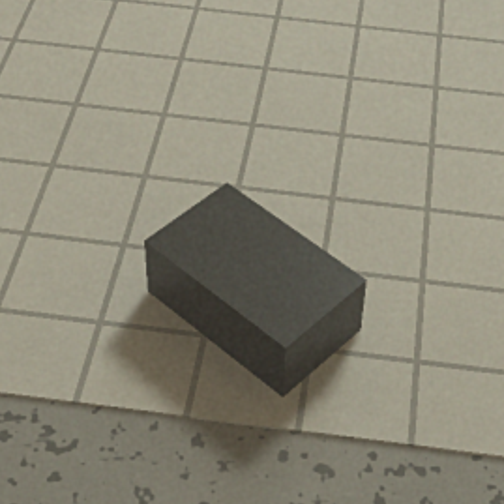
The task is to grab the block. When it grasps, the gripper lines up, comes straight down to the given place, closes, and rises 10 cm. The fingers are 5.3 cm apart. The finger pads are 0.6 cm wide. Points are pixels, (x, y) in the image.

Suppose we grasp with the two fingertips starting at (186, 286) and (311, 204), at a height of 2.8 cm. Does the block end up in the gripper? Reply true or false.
false
